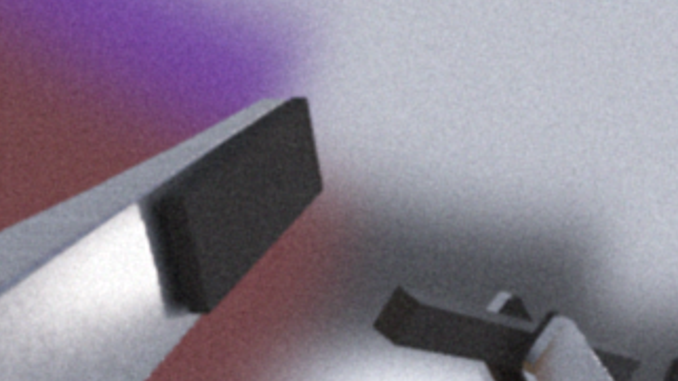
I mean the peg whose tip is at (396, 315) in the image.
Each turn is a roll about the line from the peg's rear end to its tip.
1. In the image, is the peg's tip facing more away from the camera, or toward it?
Toward

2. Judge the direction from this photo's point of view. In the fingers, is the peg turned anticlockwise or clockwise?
Clockwise
